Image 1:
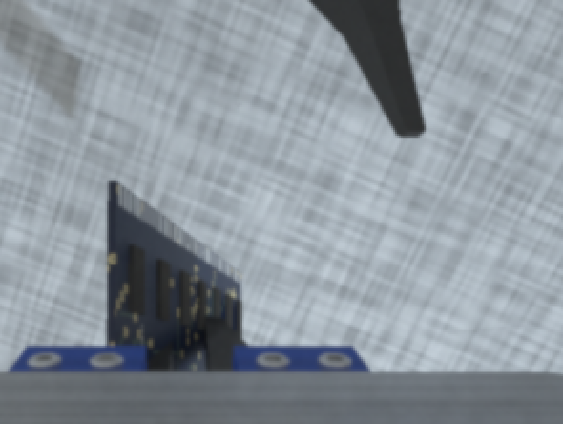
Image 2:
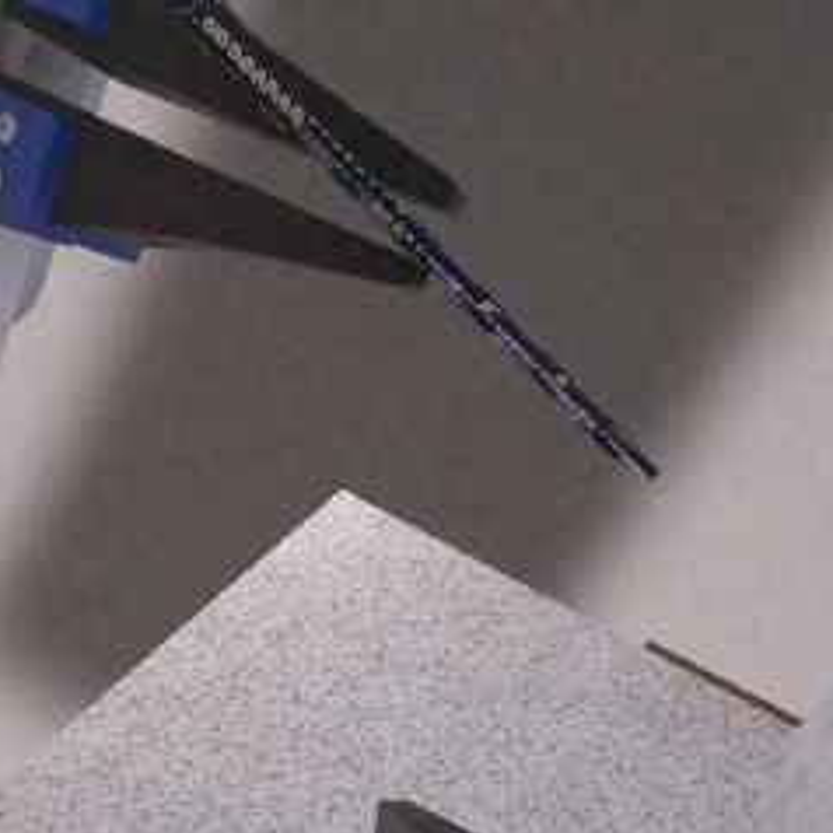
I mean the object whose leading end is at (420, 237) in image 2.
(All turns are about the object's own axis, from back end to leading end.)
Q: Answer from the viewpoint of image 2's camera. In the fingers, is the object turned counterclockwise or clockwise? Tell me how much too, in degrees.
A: clockwise, 17.5°

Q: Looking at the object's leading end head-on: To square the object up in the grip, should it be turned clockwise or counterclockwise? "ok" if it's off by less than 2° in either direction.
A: counterclockwise

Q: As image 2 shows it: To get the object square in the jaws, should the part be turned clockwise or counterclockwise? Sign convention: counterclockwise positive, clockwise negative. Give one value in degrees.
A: 17.5

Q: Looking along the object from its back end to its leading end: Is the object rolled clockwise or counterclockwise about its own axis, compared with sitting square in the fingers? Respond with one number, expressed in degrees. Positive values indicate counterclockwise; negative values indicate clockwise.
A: 17.5
